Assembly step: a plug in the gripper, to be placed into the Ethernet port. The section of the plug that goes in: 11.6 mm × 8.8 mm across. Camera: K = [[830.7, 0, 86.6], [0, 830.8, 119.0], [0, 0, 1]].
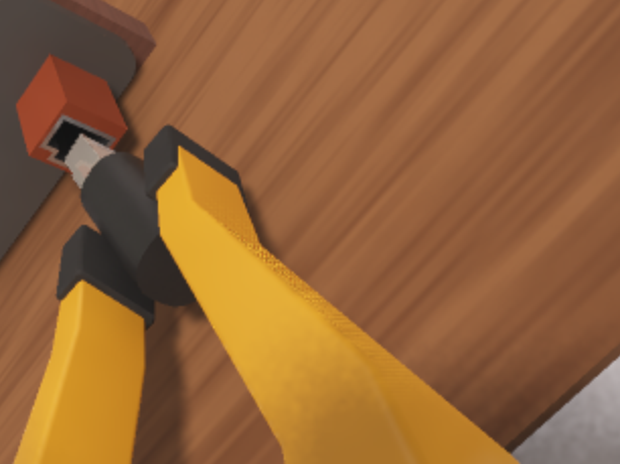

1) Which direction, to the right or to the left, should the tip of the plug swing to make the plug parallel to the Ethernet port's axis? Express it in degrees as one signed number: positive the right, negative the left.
9
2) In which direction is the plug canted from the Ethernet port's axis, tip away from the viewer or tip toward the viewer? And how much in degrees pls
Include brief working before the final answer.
Tip at (94, 158)
30 mm back along its center line: (146, 223)
If it were straight, that would be at (130, 256)
The difference has a component of 22.4 px toward the viewer
At about 4.11 px/mm, that's 22.4 / 4.11 = 5.5 mm
Its back end leans asin(5.5 / 30) = 11° that way, so its tip points away from the viewer
So: Away, 11 degrees
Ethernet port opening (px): (78, 142)
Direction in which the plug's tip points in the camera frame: [-0.29, -0.34, 0.89]
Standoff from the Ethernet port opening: 7.8 mm
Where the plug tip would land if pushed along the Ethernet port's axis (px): (86, 137)
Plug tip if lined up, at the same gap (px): (85, 163)
